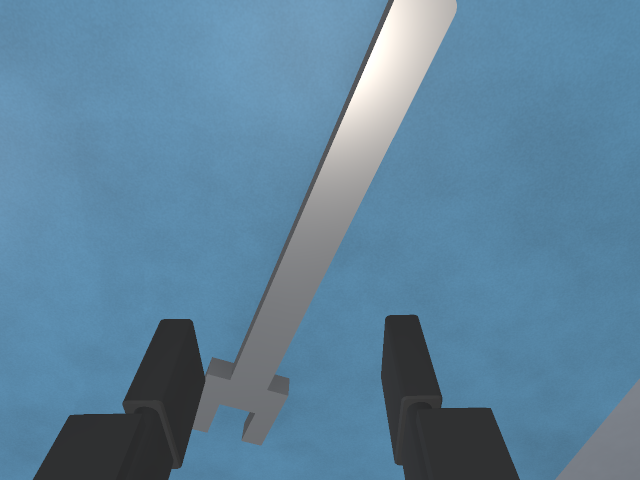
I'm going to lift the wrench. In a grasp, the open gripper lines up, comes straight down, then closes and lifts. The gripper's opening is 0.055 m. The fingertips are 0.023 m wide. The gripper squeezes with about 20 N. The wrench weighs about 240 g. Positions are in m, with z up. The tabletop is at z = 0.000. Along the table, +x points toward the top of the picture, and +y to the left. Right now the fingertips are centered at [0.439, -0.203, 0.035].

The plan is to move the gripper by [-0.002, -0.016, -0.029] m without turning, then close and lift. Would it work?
No

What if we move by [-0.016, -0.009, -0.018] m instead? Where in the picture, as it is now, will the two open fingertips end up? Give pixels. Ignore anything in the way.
[243, 347] and [398, 344]

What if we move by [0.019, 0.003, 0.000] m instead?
[178, 301] and [375, 297]
